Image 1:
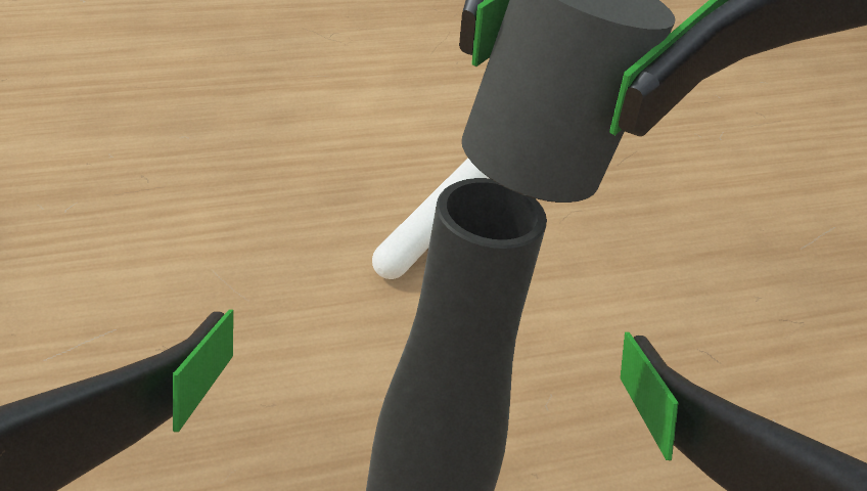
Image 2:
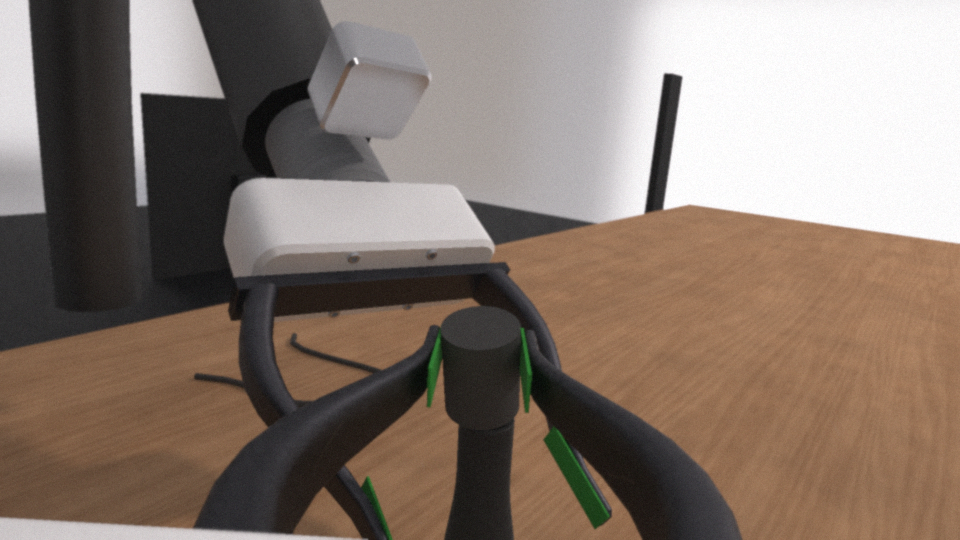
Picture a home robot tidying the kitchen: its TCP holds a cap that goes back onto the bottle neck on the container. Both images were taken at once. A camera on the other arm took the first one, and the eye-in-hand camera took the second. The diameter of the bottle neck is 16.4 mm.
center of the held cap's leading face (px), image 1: [529, 161]
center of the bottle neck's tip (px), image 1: [492, 210]
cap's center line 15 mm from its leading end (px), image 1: [567, 68]
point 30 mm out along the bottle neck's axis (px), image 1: [534, 22]
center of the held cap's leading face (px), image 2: [482, 404]
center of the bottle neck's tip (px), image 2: [486, 417]
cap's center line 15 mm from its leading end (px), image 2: [481, 361]
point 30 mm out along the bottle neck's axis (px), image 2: [492, 322]
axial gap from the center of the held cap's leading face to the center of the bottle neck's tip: 7.1 mm
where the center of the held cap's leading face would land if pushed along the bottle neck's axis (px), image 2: [481, 426]
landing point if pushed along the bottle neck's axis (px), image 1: [520, 200]
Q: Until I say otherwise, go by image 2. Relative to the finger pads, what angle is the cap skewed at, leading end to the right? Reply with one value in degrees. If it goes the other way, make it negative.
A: 4
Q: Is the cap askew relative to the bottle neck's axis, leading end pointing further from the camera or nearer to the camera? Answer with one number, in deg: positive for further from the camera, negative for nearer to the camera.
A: 9
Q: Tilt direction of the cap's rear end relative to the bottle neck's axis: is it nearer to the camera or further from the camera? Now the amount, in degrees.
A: 9° nearer
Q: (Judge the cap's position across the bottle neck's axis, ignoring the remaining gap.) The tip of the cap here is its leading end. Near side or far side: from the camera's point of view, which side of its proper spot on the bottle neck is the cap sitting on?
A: Near side
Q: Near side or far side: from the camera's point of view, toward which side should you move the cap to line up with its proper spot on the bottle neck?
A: Far side
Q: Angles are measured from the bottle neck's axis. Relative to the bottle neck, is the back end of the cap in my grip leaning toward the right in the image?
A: No
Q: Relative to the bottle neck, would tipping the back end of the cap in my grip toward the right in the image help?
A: Yes
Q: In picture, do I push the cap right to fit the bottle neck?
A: Yes
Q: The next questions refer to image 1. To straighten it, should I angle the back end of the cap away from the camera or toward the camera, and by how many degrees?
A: Toward the camera, 7 degrees
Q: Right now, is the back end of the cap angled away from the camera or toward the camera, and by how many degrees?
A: Away from the camera, 7 degrees
